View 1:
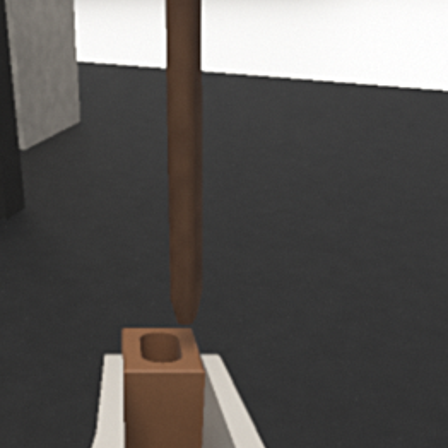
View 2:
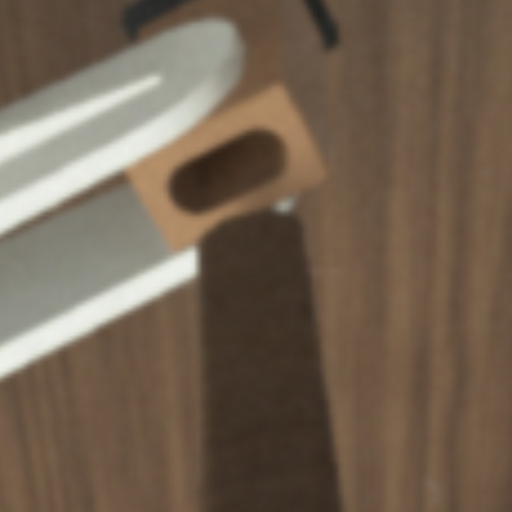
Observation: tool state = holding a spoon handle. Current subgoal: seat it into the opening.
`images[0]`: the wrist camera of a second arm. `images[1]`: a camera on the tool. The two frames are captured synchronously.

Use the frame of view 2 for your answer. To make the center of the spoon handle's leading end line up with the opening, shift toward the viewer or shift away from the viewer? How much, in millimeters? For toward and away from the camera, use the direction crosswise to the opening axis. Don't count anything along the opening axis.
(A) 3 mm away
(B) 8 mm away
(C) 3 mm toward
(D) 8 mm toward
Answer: C
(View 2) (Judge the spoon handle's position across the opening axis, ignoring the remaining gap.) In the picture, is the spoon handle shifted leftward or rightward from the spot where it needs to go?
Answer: It's shifted rightward.
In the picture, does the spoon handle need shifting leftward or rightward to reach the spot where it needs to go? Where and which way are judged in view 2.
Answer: It needs shifting leftward.
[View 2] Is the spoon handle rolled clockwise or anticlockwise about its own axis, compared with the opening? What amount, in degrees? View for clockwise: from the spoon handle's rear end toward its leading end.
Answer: 14 deg clockwise
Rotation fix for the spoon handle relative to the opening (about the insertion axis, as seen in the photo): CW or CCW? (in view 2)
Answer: CCW
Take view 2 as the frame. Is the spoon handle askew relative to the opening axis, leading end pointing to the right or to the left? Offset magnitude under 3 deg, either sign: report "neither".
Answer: neither
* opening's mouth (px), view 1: (160, 346)
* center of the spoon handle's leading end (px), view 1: (187, 318)
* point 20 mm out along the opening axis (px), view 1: (163, 212)
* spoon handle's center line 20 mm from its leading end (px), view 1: (185, 180)
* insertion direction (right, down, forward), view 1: [0.00, 0.95, 0.32]
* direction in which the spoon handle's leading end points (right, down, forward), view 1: [0.04, 0.96, 0.27]
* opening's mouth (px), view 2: (227, 172)
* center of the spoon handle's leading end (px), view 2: (248, 223)
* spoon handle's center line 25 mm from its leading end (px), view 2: (257, 340)
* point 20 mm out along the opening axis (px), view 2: (225, 269)
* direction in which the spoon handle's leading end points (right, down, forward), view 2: [0.01, -0.56, 0.83]
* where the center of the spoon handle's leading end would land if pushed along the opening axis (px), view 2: (248, 203)
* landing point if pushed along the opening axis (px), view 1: (186, 346)
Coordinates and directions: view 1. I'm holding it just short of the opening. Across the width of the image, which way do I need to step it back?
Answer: To the left.
